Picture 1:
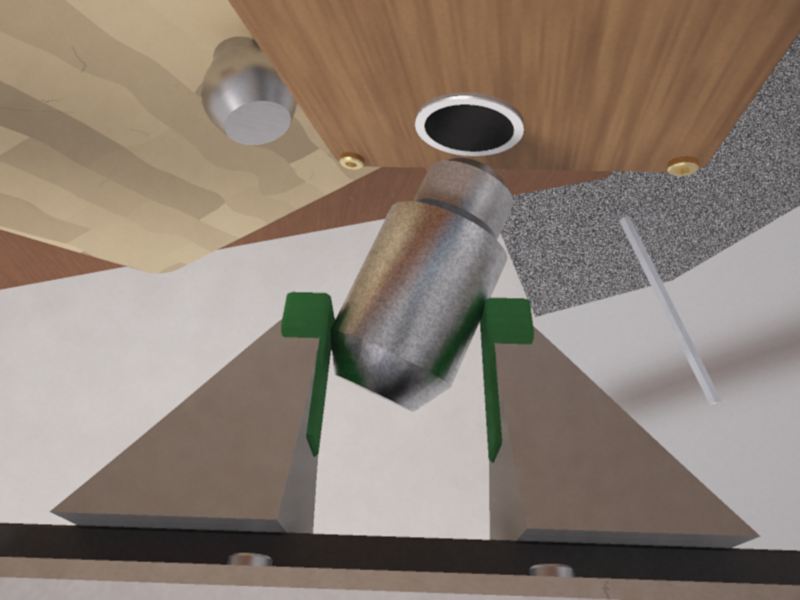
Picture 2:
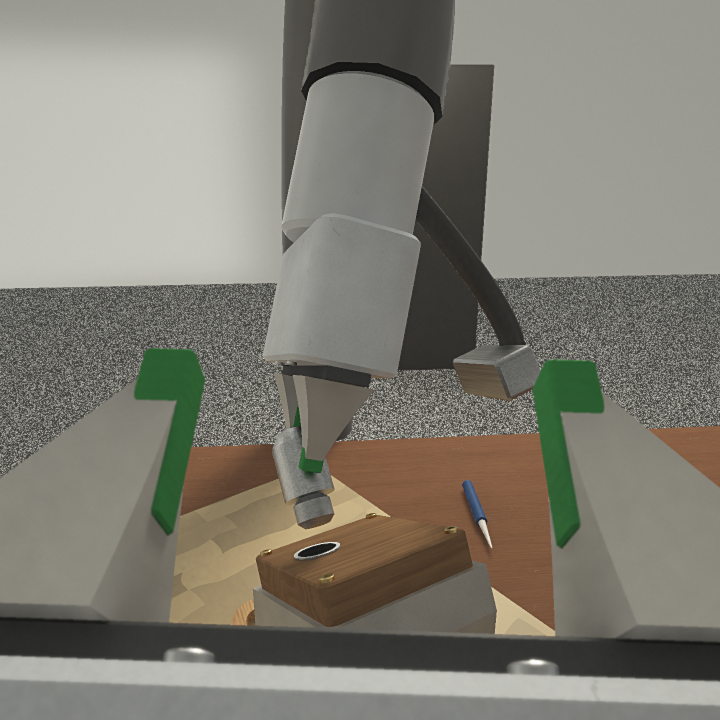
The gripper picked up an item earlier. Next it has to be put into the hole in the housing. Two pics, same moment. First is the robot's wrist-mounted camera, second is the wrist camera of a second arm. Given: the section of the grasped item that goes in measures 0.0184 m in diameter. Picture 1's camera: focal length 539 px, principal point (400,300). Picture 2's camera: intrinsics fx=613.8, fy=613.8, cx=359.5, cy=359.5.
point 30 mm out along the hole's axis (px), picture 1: (453,265)
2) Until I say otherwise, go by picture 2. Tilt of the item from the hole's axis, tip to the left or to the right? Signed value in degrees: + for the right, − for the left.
2
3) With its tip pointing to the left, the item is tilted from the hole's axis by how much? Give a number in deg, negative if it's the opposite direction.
-2
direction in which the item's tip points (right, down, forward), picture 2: [0.29, 0.90, -0.33]
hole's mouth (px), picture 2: (317,549)
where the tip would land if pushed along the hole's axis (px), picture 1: (481,124)
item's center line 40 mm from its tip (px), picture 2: (296,446)
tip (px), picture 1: (475,176)
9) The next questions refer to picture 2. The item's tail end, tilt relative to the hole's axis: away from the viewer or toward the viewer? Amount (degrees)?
away, 18 degrees
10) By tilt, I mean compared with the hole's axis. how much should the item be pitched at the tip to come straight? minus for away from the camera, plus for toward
-18°
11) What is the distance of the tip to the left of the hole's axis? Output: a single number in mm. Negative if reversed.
-3
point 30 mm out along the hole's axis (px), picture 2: (303,488)
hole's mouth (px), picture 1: (468,129)
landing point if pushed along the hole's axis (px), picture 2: (323,549)
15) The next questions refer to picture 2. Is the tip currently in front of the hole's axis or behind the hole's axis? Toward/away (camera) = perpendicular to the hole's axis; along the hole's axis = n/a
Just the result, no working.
in front
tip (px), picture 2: (317,525)
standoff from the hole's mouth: 12 mm
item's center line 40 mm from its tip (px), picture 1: (391,355)
